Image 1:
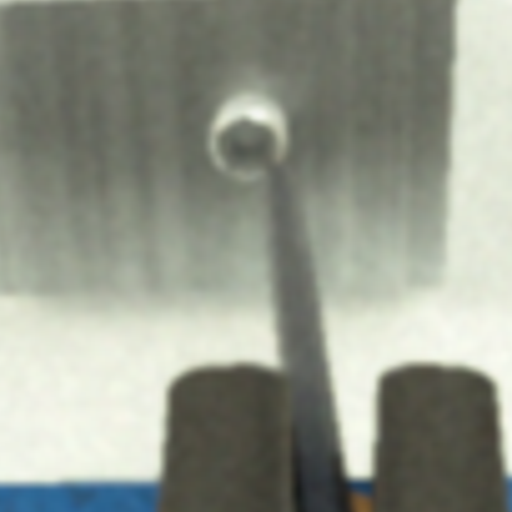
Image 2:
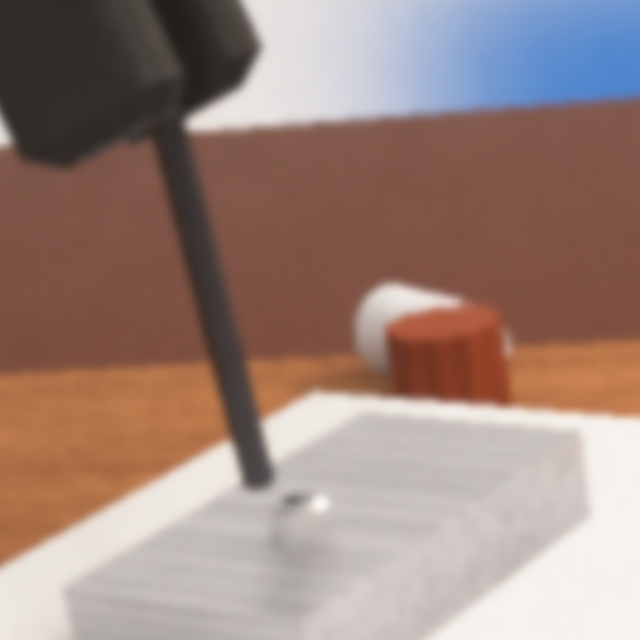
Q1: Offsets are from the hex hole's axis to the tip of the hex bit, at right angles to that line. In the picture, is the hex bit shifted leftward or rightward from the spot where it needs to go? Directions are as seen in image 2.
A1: It's shifted leftward.
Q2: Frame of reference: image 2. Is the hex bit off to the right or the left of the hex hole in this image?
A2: The left
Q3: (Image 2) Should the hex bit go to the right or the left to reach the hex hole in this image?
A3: The right
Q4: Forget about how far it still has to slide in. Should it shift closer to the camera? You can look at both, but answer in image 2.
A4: No
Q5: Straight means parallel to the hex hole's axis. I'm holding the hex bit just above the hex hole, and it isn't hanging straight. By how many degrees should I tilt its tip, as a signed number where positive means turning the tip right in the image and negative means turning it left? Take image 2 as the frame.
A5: -3.6°
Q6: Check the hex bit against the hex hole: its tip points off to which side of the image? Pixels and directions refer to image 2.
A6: Right
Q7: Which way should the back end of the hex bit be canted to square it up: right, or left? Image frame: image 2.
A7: It should be canted right.
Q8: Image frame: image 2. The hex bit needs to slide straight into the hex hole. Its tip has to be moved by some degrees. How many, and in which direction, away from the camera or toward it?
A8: 2.8 degrees, toward the camera.
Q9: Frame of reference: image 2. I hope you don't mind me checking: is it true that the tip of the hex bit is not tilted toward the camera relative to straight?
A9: Yes
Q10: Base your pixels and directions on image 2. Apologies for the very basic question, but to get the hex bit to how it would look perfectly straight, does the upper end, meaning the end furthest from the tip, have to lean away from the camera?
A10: Yes
